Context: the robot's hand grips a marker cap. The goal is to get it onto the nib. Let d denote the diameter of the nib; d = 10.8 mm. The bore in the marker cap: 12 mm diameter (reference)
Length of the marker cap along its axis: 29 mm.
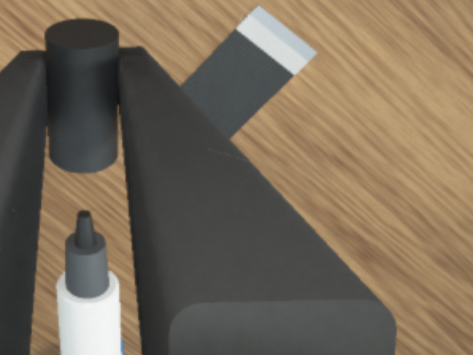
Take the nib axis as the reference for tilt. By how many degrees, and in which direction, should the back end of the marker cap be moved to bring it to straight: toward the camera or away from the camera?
2°, away from the camera
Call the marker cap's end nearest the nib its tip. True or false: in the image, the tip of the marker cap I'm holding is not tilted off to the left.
False
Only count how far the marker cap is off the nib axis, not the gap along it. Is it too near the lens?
Yes
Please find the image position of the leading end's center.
(83, 154)
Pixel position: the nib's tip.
(84, 213)
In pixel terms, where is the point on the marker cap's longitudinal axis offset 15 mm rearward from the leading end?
(82, 94)
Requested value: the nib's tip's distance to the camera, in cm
18.7 cm
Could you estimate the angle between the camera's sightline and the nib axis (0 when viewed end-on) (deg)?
55
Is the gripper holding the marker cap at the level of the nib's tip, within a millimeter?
no
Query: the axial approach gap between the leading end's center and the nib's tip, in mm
19
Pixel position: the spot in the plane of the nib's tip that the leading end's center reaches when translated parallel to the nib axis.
(86, 228)
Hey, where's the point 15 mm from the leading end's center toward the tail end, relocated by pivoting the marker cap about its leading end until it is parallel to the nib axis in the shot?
(80, 93)
